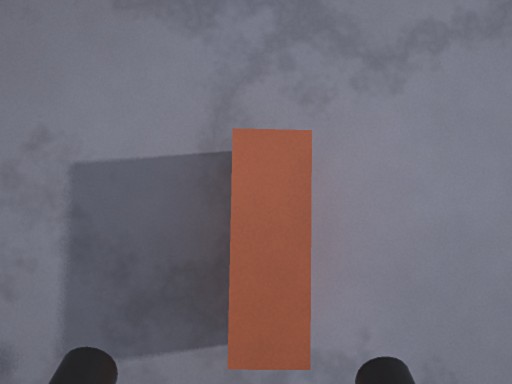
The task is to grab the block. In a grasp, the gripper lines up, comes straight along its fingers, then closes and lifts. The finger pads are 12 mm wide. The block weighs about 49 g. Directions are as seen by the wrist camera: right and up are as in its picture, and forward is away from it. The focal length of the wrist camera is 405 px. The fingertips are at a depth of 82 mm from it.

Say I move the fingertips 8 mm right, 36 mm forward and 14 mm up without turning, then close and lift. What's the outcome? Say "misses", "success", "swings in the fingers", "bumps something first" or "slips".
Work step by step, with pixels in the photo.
Open fingertips: (191, 263) and (352, 269)
Their height above the table: 31 mm
Way in: clear.
The fingers overlap it by 8 mm from their tips.
Width at the pads: 22 mm
Once gripped, the pads press on it head-on.
Weight: about 49 g
Center of mass: (267, 243)
The pads can hold that.
Answer: success
